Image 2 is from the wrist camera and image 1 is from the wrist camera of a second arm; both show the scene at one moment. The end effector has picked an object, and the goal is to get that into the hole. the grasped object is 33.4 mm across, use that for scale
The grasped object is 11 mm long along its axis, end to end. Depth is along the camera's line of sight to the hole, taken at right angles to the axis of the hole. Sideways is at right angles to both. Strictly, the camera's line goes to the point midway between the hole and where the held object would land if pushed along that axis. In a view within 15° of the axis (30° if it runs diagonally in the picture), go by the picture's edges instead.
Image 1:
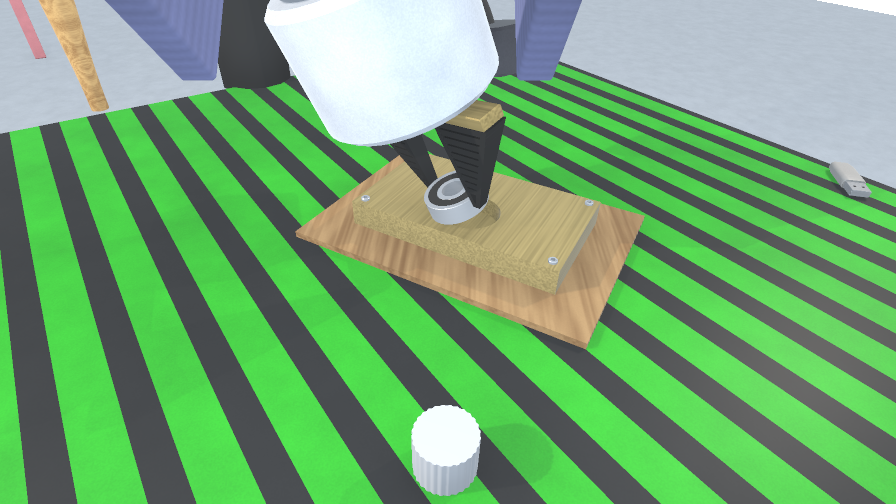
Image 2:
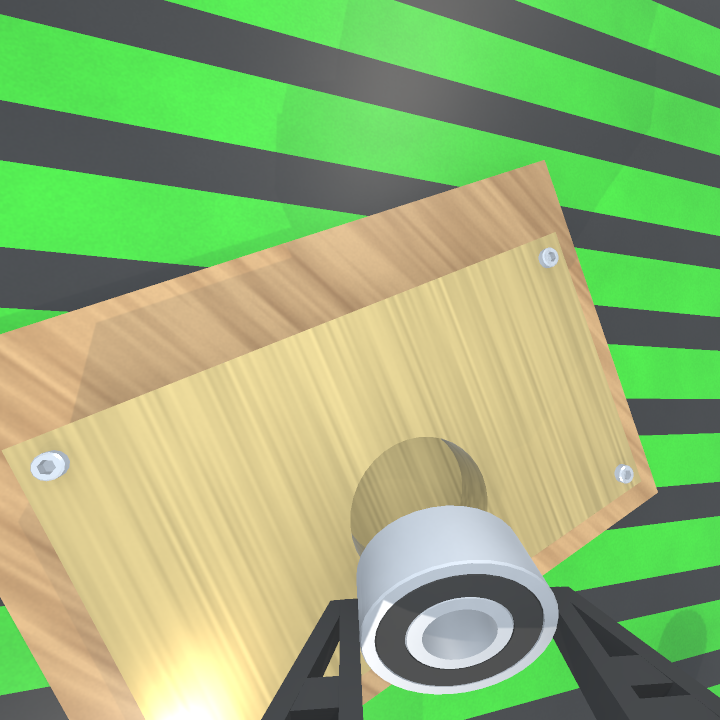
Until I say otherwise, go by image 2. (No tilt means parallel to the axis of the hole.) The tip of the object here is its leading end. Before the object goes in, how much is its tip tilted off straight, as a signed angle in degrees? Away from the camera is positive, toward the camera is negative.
-9°
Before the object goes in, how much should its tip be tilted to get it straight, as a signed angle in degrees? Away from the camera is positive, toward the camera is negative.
+9°
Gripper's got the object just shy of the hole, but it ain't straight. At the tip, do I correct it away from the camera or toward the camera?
Away
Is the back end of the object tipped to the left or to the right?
left
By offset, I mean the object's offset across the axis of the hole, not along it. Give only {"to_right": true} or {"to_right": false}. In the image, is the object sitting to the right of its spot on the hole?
{"to_right": false}
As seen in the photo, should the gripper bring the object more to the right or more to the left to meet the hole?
It should bring it more to the right.
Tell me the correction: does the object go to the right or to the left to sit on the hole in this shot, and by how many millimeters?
To the right, 5.3 millimeters
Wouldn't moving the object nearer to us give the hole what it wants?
Yes
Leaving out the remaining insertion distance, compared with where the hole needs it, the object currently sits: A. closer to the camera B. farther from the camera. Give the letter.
B
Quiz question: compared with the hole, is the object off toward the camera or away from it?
Away from it
